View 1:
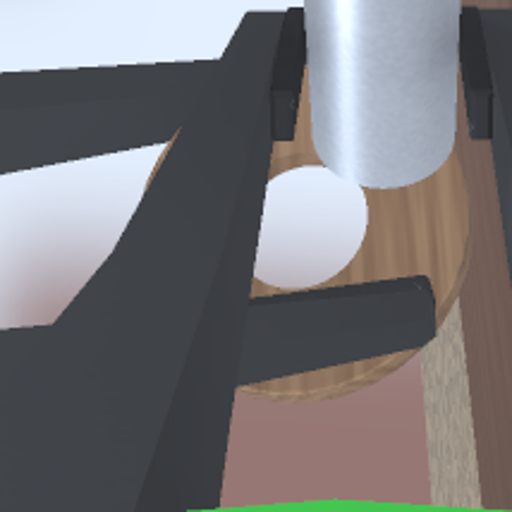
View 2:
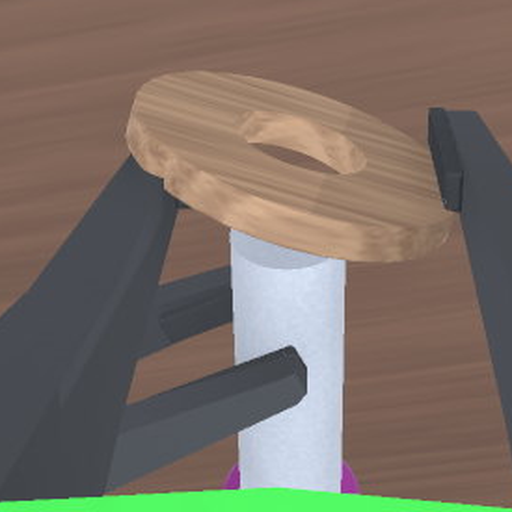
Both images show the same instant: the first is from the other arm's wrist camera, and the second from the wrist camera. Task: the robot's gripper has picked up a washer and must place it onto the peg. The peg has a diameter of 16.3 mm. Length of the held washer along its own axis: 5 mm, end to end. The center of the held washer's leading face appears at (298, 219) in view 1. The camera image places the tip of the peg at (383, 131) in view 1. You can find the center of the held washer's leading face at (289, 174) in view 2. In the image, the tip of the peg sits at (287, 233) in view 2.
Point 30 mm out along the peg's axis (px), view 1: (385, 283)
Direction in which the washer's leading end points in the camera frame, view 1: [-0.17, -0.48, -0.86]
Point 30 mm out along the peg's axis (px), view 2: (285, 43)
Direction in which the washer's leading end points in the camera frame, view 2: [-0.30, 0.91, 0.28]
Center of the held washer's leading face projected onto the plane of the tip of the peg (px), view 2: (290, 281)
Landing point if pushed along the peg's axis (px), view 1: (291, 129)

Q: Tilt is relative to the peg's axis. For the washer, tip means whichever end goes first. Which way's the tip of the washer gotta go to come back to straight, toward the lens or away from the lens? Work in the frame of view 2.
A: Away

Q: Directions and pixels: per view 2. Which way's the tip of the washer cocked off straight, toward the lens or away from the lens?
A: Toward

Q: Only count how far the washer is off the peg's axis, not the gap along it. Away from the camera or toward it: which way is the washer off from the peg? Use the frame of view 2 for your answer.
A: toward

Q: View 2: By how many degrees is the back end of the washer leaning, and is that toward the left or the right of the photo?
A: 17.9°, toward the right.

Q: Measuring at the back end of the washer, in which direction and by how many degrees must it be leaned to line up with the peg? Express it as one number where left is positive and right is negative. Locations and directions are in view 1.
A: +10.9°
